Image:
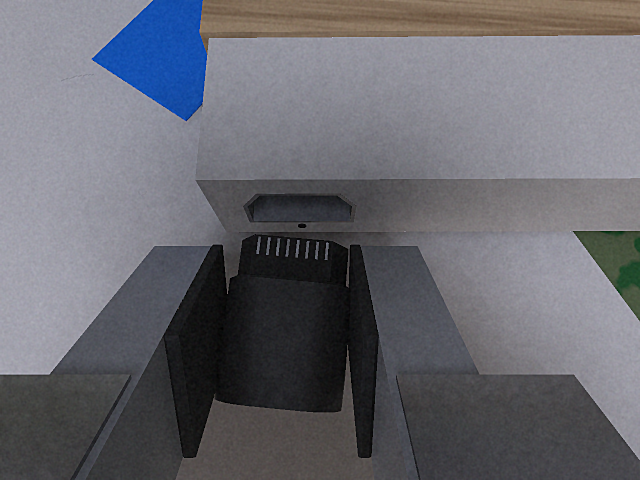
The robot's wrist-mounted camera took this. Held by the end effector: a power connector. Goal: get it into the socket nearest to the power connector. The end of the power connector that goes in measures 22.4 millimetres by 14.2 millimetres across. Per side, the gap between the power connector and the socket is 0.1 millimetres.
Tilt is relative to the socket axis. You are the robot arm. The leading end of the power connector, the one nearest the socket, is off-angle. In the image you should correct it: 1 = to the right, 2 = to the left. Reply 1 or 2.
2
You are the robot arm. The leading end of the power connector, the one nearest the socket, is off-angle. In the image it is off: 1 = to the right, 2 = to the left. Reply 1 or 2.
1
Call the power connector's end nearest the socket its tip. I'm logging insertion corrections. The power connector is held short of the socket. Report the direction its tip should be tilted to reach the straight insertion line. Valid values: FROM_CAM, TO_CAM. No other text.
FROM_CAM
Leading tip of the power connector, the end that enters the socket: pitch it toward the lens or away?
Away
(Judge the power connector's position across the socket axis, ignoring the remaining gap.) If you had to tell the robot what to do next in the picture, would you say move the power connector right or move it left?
I'd say move it right.
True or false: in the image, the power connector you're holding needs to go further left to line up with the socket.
False
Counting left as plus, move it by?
-0.8 mm
